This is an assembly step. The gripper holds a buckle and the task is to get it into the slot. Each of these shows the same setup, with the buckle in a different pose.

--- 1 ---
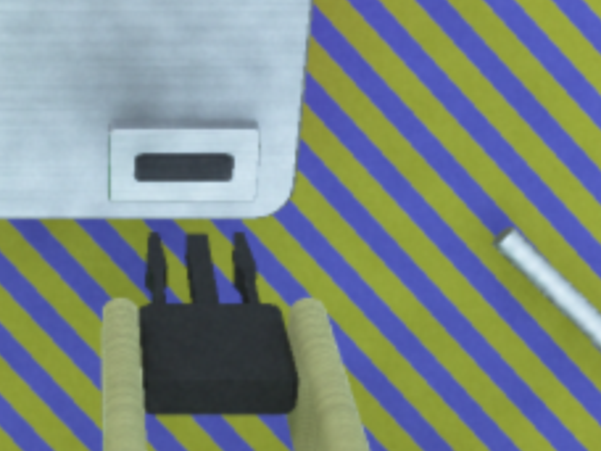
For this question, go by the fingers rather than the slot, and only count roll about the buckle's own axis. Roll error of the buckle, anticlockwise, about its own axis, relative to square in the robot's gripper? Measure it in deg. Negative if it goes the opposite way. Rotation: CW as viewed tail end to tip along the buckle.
0

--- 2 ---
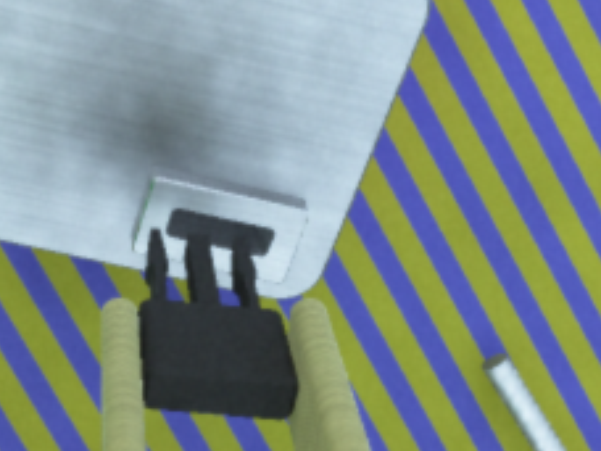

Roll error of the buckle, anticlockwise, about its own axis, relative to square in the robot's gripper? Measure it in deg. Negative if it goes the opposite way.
-6

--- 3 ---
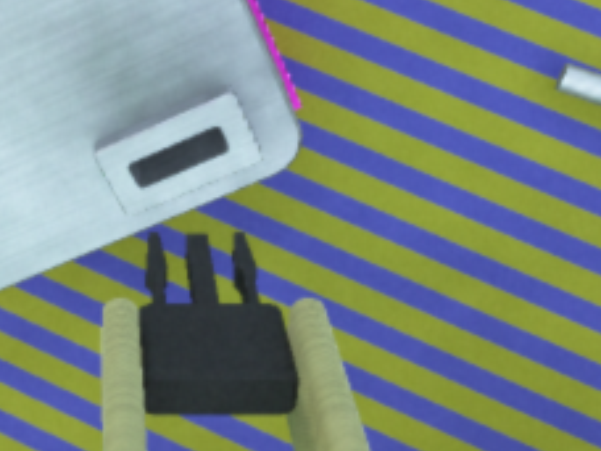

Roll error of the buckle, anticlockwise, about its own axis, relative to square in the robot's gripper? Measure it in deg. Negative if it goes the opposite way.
0
